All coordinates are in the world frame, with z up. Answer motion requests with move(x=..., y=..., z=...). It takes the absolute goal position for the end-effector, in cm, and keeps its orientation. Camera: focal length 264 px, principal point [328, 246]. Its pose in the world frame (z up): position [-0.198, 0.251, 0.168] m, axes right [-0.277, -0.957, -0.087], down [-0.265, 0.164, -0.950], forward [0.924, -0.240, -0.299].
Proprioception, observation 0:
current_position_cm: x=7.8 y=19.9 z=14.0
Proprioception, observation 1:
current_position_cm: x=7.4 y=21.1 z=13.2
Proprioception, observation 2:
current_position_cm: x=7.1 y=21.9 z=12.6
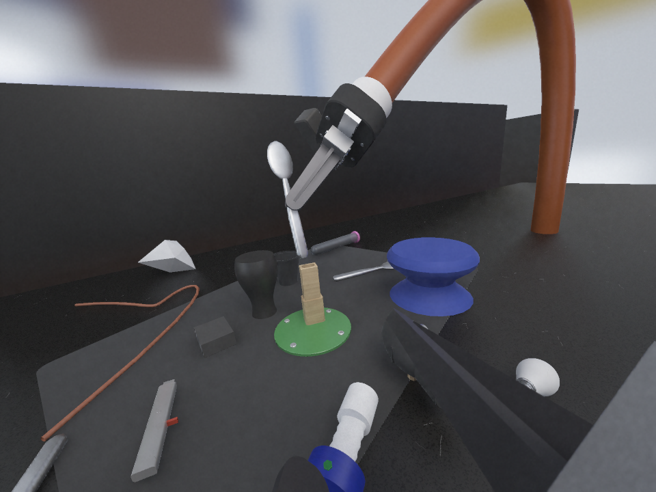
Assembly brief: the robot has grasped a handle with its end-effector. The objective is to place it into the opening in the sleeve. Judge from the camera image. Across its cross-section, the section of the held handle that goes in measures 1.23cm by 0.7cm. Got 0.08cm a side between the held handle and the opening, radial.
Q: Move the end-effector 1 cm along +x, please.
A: move(x=8.1, y=21.9, z=12.6)
